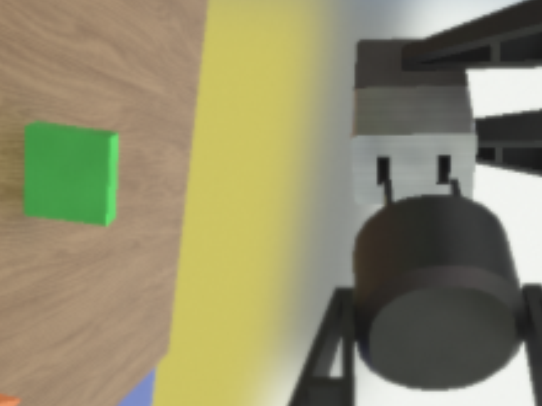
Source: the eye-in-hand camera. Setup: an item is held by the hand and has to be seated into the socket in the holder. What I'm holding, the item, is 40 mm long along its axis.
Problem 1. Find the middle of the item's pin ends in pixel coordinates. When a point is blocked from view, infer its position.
(420, 191)

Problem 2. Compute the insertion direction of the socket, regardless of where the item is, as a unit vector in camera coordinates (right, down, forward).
[0.04, -0.67, 0.74]

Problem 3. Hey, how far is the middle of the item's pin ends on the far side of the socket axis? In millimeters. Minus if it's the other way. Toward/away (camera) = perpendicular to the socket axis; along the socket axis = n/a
-6

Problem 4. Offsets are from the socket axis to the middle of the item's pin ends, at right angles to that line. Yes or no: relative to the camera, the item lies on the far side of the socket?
No

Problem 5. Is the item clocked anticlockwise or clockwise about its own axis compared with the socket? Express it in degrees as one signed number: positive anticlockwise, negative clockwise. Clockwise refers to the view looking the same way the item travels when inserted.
-1.3

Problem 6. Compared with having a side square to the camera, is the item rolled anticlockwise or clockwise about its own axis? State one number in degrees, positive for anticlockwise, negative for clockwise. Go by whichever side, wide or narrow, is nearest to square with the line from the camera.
-8.6

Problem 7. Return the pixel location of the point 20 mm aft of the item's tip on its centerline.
(429, 257)

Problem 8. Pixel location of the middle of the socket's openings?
(413, 170)

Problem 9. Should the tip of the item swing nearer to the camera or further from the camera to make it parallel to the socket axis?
nearer

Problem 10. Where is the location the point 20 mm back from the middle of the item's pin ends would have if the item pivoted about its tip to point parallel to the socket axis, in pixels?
(423, 260)

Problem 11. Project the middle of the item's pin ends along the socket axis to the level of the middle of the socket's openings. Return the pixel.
(417, 146)

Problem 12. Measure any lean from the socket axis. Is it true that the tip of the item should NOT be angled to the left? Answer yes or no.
yes

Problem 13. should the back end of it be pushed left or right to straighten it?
left

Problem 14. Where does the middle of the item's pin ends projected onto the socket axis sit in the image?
(415, 215)

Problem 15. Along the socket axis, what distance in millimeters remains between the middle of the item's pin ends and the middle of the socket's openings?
15 mm
